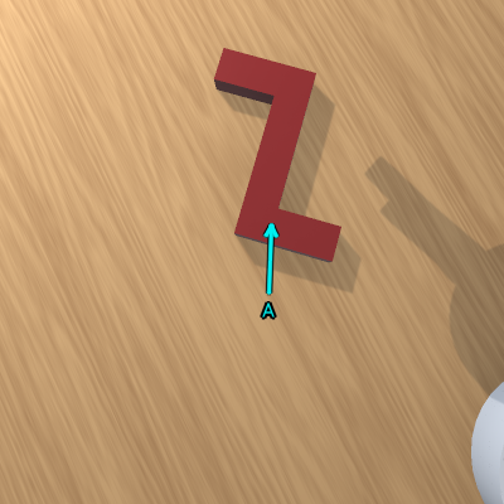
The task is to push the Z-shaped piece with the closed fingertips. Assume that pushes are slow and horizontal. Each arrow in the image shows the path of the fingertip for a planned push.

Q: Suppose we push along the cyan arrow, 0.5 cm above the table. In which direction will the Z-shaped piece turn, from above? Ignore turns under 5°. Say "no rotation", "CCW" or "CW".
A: no rotation
